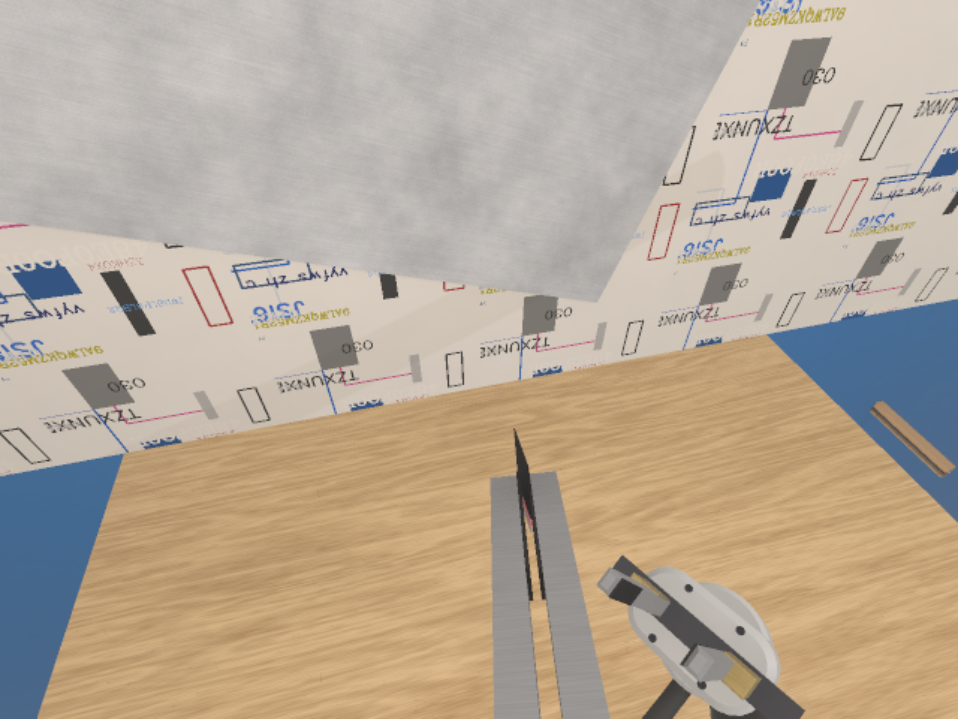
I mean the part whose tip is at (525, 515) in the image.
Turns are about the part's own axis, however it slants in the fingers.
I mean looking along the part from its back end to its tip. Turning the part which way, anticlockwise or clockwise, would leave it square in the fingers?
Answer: Clockwise
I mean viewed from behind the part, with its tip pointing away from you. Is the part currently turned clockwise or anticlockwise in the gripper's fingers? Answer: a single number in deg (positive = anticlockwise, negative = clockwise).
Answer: 11.5
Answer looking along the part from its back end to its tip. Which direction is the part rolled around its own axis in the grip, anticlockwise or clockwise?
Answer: Anticlockwise
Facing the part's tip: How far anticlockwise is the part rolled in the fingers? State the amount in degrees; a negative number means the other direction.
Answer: -11.5
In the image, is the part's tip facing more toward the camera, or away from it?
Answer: Away
